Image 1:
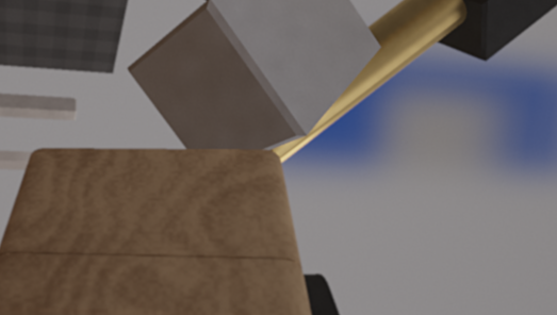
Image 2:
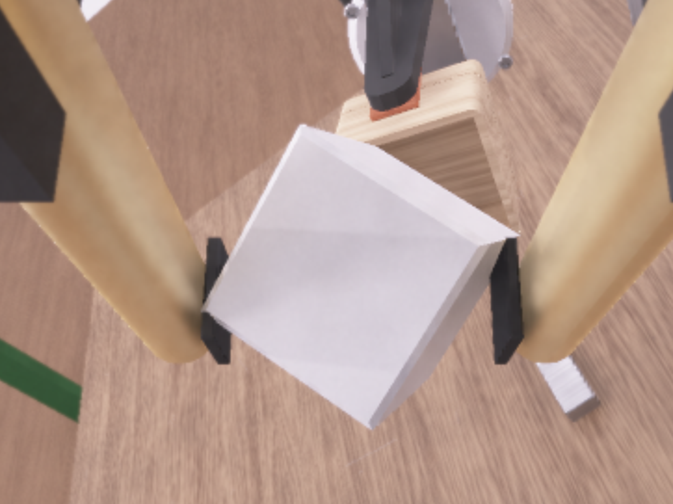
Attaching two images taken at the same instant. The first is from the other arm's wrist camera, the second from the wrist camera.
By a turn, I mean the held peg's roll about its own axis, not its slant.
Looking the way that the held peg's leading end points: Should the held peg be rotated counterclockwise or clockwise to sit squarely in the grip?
Counterclockwise

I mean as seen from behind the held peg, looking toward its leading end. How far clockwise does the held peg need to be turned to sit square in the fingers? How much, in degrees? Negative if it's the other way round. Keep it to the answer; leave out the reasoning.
-31

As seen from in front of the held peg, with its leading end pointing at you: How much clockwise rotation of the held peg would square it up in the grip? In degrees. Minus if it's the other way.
31

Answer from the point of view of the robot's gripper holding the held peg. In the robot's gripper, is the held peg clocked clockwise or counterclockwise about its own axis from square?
Clockwise
